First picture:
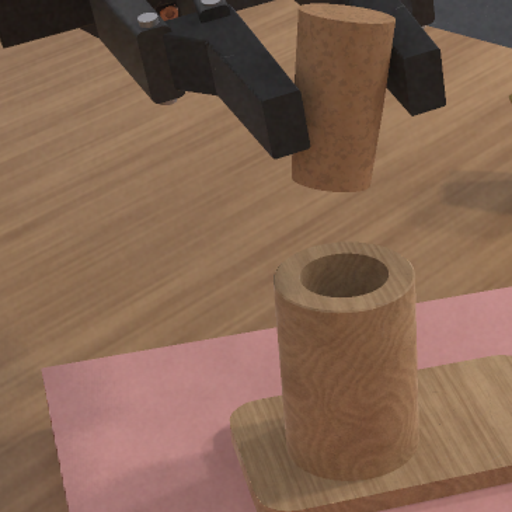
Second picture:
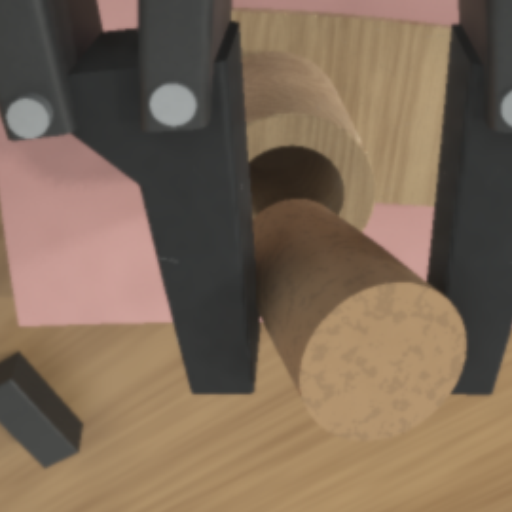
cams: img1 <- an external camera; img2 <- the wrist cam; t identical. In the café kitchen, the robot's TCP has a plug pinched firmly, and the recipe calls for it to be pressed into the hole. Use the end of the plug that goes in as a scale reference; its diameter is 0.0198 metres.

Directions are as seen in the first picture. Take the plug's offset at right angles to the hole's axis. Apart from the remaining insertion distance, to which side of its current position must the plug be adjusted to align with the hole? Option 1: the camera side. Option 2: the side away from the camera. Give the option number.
1
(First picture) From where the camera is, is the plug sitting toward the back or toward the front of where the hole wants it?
back
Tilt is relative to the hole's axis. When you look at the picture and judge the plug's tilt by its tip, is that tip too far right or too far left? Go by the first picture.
The tip is too far left.
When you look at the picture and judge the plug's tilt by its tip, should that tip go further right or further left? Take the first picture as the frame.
The tip should go further right.
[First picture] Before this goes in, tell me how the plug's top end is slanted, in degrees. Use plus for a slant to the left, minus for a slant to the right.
-8°
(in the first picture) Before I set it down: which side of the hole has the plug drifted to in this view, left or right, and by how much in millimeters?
Left, 2 millimeters
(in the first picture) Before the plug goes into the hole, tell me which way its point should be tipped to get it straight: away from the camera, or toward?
Away
